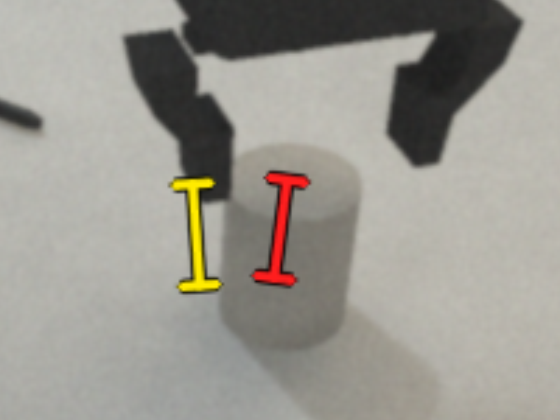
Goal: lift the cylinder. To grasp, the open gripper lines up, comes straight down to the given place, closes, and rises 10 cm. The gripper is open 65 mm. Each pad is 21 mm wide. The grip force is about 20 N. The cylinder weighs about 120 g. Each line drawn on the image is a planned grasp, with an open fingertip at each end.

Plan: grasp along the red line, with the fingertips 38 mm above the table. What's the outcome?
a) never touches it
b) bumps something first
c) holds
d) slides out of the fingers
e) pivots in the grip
c
